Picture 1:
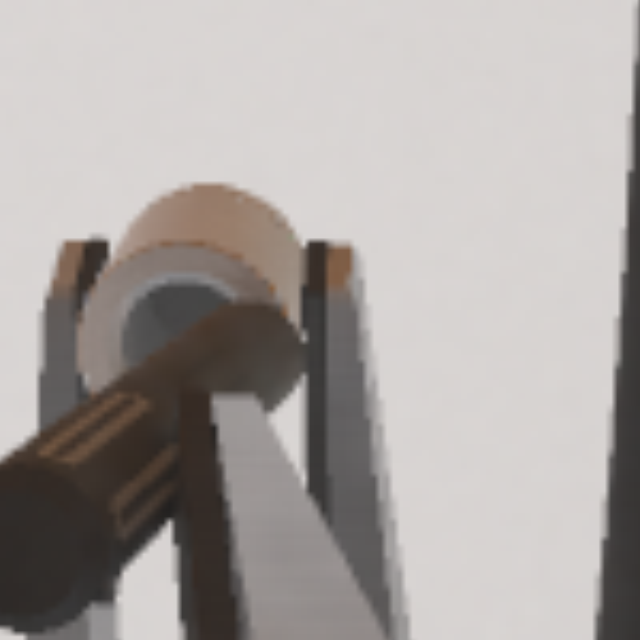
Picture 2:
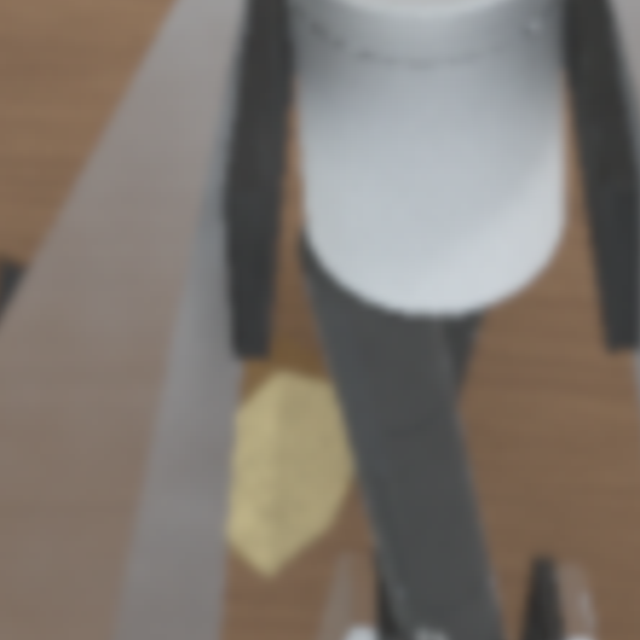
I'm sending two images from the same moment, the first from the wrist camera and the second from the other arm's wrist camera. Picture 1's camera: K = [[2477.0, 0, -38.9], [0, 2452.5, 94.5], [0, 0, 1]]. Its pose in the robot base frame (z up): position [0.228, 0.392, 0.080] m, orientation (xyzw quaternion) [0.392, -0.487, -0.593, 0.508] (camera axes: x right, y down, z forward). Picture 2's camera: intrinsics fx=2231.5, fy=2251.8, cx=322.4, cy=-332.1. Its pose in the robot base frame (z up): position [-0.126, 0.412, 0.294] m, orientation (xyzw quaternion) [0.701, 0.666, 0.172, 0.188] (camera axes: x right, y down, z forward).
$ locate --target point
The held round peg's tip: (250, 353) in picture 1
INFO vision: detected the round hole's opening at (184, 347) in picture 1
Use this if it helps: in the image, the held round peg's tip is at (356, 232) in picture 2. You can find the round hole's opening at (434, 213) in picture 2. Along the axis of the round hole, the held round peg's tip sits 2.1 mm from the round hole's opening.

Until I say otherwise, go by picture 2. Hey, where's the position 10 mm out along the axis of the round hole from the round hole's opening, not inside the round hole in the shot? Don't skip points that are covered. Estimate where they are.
(437, 294)
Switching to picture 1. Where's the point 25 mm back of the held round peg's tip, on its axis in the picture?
(201, 395)
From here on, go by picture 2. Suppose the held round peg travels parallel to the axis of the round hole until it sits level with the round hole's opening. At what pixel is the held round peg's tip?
(355, 214)
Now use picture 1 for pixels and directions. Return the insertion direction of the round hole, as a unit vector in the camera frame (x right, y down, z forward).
[0.18, -0.14, 0.97]
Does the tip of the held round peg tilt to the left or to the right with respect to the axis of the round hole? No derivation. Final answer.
Right
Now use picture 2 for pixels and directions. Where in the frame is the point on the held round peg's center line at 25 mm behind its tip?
(397, 400)
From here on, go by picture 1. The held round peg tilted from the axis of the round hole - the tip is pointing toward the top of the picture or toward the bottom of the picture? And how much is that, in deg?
Down, 5 degrees
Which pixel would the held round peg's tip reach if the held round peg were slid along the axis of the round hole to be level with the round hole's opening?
(252, 348)
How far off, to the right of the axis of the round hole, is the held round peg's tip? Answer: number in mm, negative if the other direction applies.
6.4
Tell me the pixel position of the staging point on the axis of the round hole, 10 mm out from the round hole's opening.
(174, 372)
